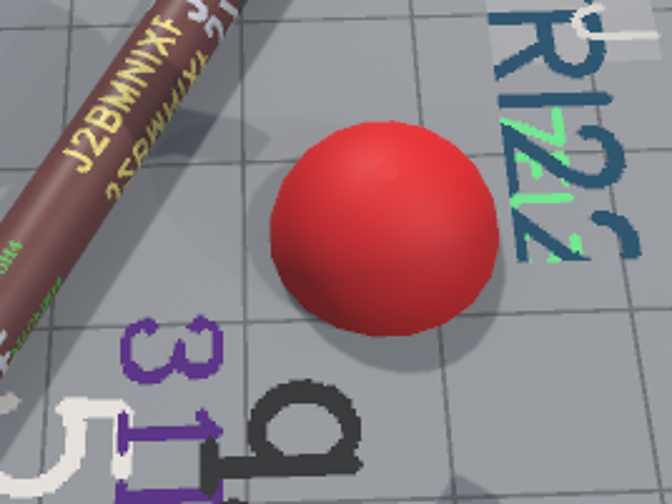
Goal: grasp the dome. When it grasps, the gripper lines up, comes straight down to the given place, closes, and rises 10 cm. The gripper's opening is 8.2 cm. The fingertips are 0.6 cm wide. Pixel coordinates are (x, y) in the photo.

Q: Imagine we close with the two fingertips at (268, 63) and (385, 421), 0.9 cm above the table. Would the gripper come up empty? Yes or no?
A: Yes
